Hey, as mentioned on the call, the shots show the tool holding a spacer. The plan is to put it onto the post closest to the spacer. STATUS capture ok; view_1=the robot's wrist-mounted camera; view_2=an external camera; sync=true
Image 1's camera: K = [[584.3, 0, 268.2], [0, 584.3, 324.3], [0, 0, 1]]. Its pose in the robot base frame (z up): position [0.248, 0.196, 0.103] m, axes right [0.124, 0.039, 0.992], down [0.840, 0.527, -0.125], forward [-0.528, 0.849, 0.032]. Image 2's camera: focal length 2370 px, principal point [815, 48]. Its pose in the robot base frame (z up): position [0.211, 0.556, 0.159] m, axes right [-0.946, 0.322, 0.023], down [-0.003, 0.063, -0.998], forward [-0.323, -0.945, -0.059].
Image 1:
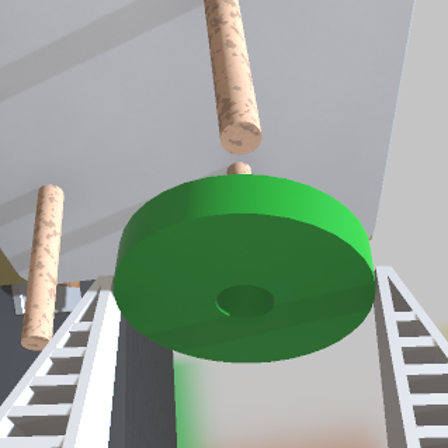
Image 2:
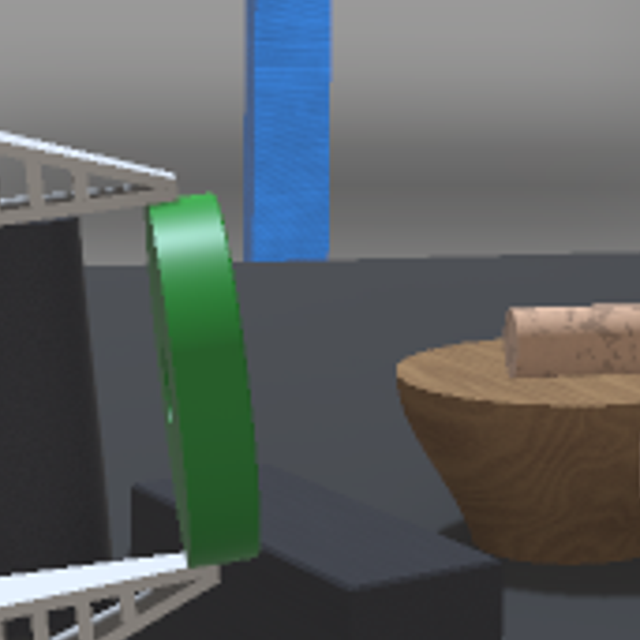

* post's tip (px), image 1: [241, 138]
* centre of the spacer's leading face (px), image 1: [245, 265]
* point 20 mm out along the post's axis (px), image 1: [252, 211]
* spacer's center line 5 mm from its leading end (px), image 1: [245, 289]
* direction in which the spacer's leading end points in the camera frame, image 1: [-0.01, -0.85, 0.53]
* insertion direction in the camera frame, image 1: [-0.12, -0.84, 0.53]
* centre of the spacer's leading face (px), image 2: [234, 373]
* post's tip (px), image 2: [510, 343]
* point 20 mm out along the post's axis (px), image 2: [343, 350]
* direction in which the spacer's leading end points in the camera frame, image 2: [0.94, -0.11, 0.31]
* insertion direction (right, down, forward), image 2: [0.95, 0.00, 0.32]
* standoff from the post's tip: 3.24 cm
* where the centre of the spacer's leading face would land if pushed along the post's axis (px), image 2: [509, 362]
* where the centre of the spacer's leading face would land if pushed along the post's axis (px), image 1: [229, 138]
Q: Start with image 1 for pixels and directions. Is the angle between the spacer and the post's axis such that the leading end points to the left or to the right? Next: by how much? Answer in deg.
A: right, 6 deg
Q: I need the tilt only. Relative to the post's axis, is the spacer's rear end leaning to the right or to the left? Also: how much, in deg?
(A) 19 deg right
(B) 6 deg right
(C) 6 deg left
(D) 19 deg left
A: C
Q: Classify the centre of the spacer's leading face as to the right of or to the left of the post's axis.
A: left
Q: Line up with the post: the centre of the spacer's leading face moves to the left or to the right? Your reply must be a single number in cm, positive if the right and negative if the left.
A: 0.24
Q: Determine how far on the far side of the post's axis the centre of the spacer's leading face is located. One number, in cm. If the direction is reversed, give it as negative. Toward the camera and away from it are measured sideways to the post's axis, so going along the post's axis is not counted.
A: -0.05
